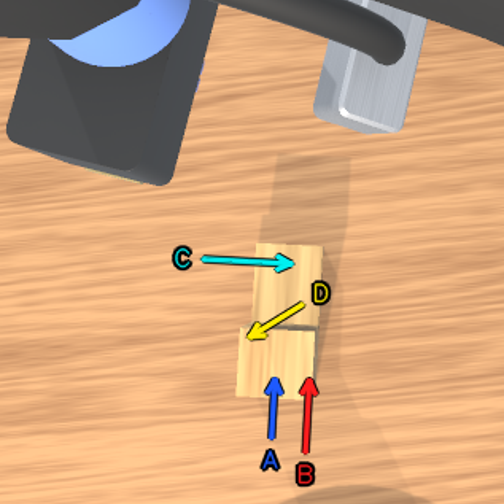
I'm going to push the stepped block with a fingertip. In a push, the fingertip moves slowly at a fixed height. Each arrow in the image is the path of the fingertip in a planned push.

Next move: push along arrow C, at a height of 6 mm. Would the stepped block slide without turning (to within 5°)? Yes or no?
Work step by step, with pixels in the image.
The push goes from (203, 259) to (290, 263).
In the image, it goes mostly right.
The center of mass is at (282, 342).
The push's line passes above the center of mass.
Pushing right, above the center of mass, turns it clockwise.
Answer: No
